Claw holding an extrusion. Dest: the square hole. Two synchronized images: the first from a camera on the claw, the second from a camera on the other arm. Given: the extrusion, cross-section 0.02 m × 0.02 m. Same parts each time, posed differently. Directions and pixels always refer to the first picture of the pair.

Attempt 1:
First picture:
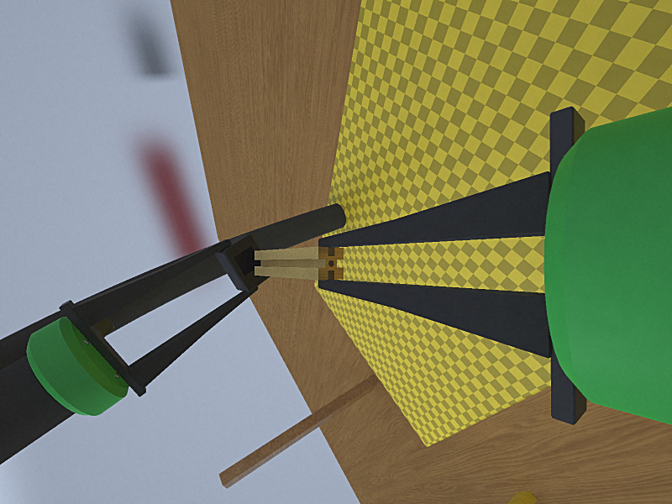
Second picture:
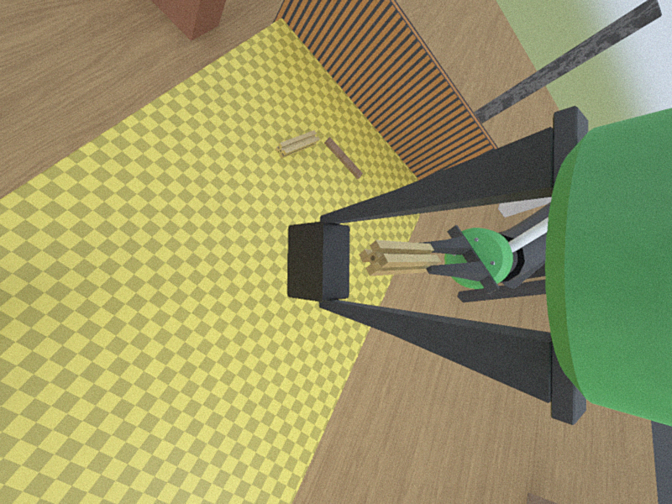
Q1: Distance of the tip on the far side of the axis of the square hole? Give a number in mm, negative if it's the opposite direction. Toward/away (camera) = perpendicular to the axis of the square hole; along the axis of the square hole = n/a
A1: -2.7
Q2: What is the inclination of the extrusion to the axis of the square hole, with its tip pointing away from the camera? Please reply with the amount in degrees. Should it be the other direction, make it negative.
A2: 0.9
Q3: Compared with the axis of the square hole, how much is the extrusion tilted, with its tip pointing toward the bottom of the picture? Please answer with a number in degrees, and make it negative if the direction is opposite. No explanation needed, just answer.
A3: 0.6
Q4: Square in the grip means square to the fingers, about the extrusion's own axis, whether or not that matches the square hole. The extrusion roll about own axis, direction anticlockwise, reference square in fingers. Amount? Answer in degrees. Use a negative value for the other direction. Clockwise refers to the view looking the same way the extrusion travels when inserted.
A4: 0.0
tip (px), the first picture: (265, 263)

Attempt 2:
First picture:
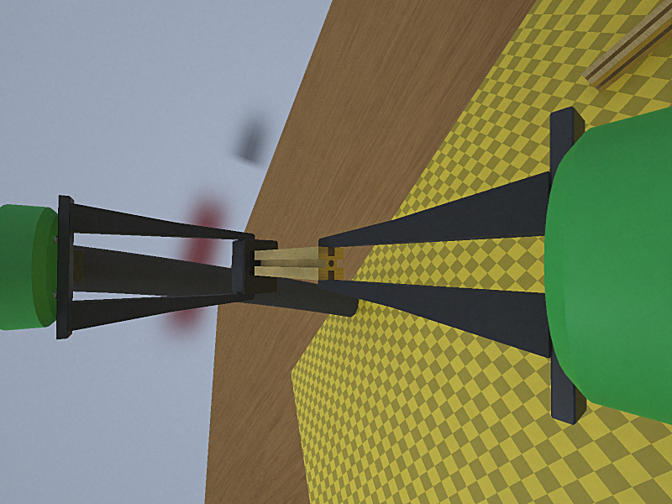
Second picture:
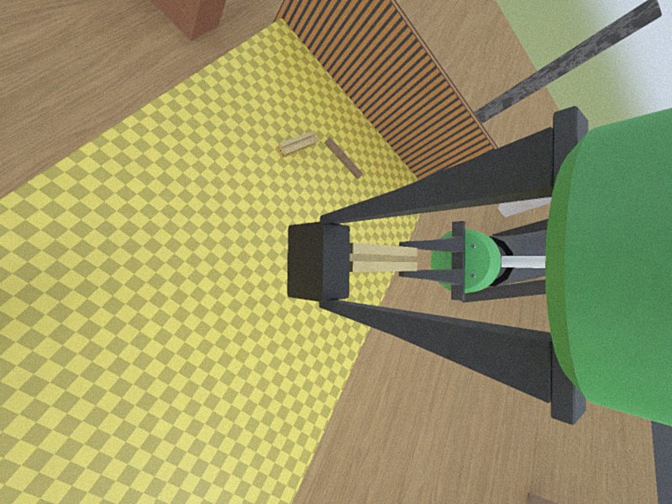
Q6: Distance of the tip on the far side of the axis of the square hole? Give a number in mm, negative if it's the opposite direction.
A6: 0.0
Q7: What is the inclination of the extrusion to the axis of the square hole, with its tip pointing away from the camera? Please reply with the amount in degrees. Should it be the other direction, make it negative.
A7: 0.0
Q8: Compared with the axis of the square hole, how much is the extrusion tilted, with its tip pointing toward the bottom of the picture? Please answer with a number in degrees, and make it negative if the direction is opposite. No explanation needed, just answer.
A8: 0.0
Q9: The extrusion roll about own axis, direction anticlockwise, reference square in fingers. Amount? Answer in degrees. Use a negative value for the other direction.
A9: 0.0
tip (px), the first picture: (265, 263)

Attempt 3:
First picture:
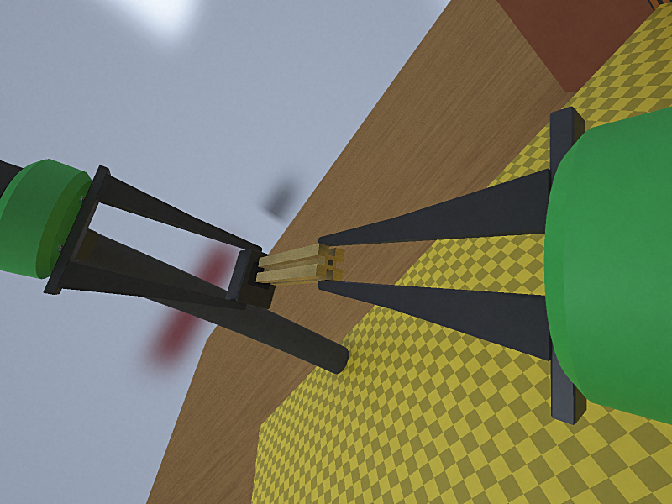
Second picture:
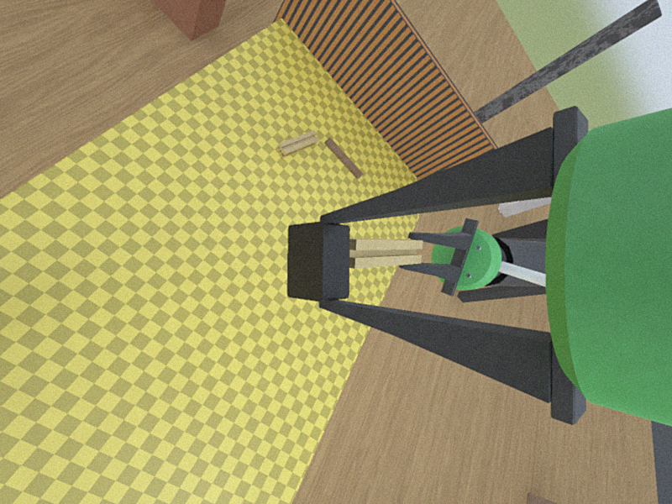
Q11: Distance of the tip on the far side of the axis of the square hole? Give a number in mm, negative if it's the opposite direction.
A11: 1.0
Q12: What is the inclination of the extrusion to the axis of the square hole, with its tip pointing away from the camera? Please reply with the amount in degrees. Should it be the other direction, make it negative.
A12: 1.3
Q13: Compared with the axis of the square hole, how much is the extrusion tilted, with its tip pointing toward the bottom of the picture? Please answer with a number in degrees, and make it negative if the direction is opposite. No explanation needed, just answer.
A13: 3.3
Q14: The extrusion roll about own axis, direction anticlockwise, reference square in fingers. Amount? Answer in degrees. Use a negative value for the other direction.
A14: -11.2
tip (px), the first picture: (268, 272)

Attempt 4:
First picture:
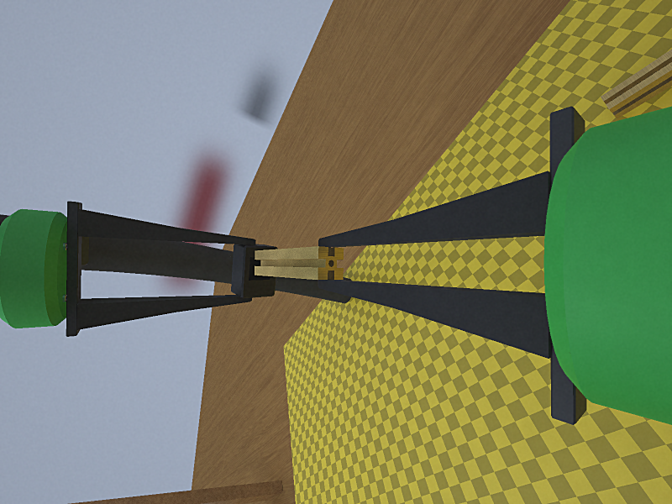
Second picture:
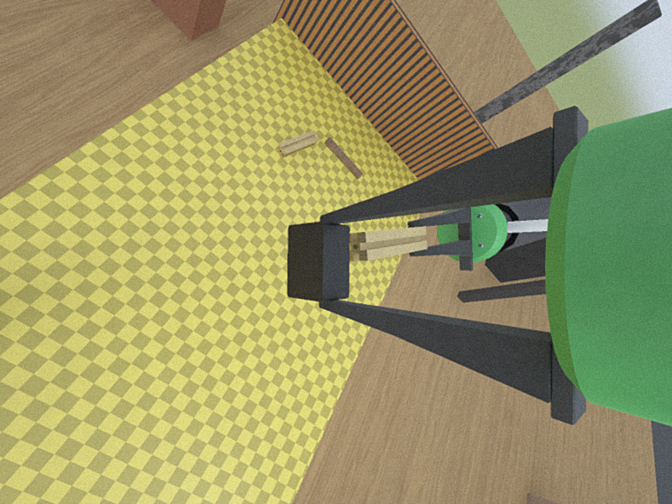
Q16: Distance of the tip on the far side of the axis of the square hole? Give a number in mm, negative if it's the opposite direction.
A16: -6.2
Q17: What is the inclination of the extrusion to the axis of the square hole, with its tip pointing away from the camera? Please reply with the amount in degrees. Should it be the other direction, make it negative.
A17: 2.2
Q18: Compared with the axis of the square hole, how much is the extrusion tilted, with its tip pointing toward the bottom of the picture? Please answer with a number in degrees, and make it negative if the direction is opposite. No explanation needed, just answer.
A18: 7.3
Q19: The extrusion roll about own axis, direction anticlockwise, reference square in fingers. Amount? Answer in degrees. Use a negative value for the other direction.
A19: -1.1
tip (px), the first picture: (265, 263)

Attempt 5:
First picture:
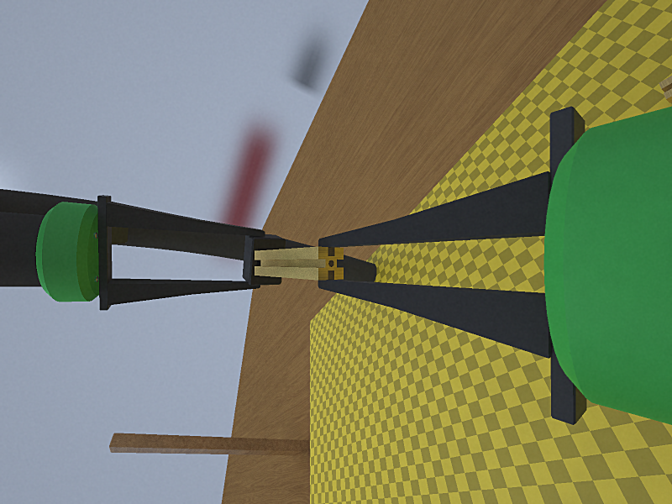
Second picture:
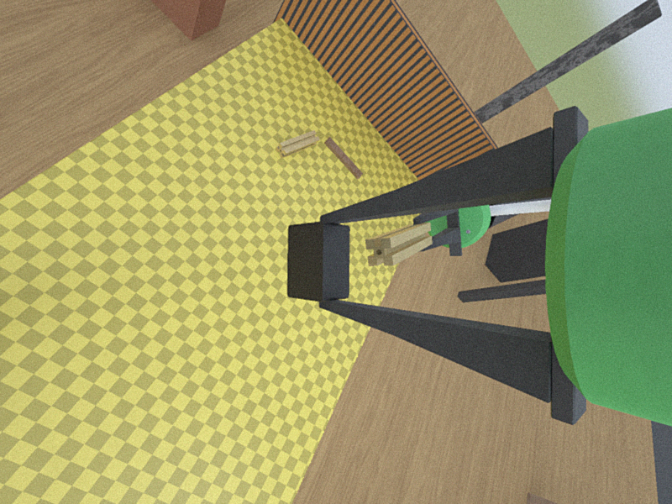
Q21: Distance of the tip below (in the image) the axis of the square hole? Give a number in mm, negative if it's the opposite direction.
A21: -6.0
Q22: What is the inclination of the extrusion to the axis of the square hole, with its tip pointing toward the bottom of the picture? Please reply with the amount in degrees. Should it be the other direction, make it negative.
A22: 12.2
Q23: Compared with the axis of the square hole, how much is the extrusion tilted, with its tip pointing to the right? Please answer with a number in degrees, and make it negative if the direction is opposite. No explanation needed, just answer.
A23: -9.5
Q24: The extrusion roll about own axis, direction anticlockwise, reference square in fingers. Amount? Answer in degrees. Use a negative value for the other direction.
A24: 0.0
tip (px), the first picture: (265, 263)

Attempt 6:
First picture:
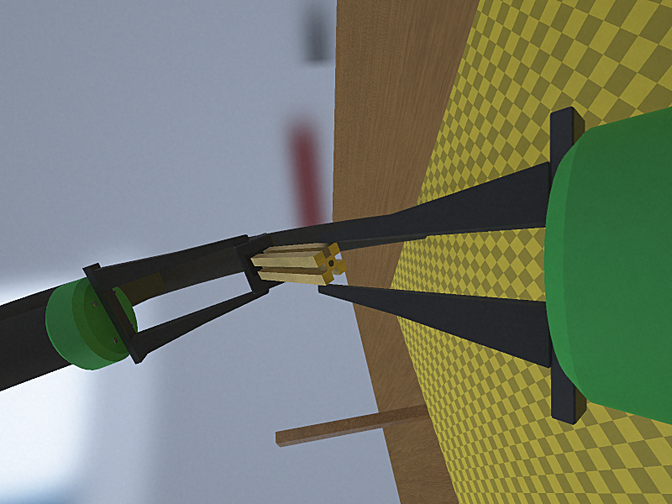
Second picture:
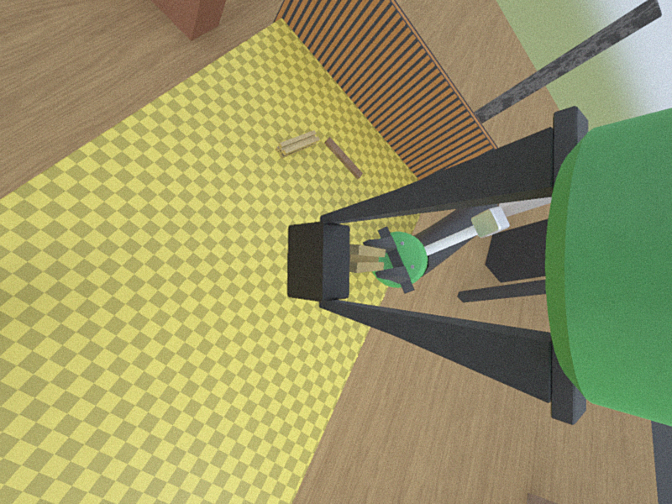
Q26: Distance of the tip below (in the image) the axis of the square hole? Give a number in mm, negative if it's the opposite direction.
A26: -1.2
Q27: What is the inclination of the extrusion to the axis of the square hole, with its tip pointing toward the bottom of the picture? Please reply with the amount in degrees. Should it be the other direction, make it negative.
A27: 7.1
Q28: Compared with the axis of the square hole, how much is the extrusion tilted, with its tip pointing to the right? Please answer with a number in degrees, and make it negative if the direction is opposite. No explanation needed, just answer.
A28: -20.6
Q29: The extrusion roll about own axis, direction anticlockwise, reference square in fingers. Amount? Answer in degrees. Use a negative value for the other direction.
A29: 29.4
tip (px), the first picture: (265, 263)
